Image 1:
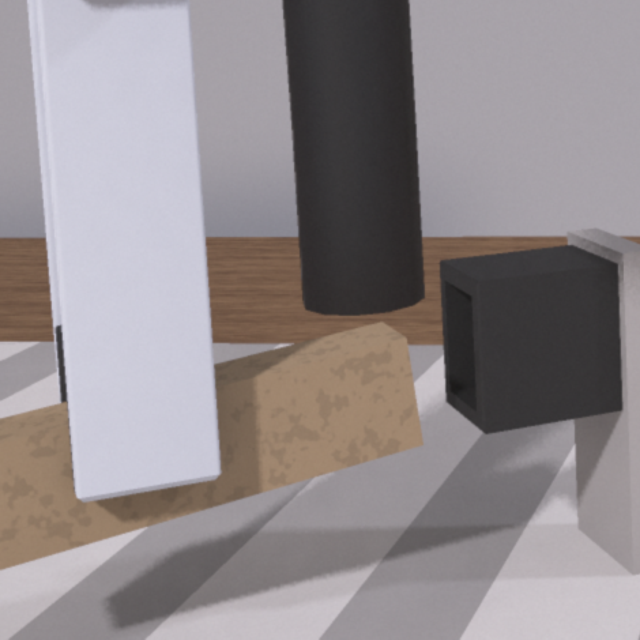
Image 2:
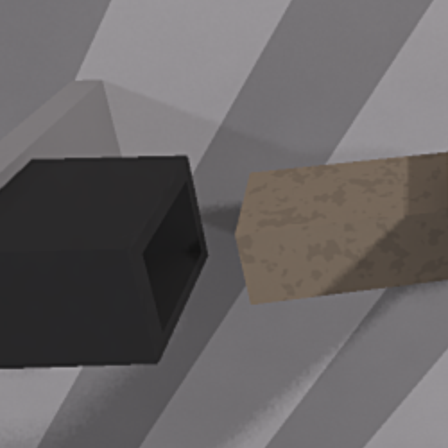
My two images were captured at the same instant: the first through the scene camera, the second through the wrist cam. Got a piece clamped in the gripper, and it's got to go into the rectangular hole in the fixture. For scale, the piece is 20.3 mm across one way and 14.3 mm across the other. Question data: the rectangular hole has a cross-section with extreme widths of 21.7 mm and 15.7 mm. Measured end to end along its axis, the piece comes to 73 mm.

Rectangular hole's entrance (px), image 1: x=460, y=345
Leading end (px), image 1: x=402, y=382
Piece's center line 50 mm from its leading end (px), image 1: x=120, y=459
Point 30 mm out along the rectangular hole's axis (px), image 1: x=298, y=368
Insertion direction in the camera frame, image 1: [0.90, -0.08, 0.43]
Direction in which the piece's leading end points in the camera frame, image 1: [0.87, -0.19, 0.45]
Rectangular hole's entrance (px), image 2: x=175, y=252
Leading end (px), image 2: x=250, y=235
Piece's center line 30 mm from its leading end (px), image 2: x=419, y=216
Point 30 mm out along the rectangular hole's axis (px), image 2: x=354, y=247
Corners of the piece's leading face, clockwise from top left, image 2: x=249, y=172, x=262, y=236, x=250, y=305, x=235, y=235
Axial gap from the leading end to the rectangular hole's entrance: 11.1 mm
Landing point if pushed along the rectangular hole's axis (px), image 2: x=186, y=237
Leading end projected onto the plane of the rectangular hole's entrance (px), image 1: x=460, y=373
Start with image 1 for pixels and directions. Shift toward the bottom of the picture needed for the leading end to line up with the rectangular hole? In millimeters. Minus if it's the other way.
-5.2
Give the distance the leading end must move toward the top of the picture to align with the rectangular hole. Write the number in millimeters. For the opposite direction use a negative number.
5.2
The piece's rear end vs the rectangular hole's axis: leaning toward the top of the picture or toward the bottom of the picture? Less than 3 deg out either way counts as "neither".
Down
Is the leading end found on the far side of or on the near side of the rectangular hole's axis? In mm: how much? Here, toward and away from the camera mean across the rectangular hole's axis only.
Far side, 2.3 mm
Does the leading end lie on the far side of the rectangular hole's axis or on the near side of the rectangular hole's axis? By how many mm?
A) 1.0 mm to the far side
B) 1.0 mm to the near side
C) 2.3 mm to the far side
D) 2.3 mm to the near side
C
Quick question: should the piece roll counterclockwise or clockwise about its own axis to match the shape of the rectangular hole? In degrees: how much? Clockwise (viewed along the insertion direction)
0 deg
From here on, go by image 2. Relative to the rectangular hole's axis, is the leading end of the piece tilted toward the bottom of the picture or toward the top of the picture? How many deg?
Down, 5 deg
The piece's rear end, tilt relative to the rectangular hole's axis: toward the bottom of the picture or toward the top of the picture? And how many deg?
Up, 5 deg
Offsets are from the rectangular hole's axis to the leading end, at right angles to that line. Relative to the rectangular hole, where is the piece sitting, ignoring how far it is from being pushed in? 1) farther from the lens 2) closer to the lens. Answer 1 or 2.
1
